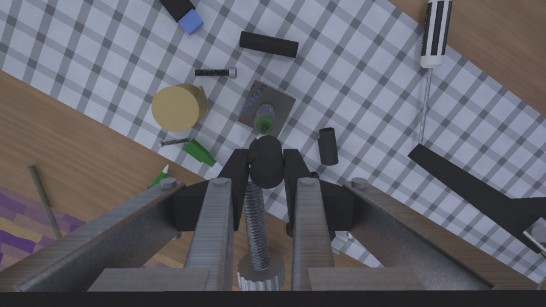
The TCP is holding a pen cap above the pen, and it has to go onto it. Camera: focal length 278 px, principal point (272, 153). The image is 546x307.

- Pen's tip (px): (264, 130)
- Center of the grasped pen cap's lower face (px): (267, 148)
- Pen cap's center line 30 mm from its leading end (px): (267, 169)
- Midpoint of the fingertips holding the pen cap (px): (266, 161)
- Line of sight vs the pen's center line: 13°
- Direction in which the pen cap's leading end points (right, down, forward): [-0.01, -0.30, 0.95]
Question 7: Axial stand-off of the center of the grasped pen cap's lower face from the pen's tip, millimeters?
Can't tell exactly when looking along the axis: roughly 19 to 37 mm. A side view would settle it.
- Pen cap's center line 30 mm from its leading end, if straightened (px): (267, 169)
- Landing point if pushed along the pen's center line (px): (268, 135)
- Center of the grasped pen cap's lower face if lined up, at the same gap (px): (263, 142)
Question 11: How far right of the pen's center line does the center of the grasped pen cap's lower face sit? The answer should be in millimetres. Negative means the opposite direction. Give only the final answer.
2
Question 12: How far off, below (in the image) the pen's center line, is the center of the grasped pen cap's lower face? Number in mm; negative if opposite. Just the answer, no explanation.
3
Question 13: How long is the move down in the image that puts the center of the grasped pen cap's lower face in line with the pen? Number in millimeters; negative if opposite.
-3
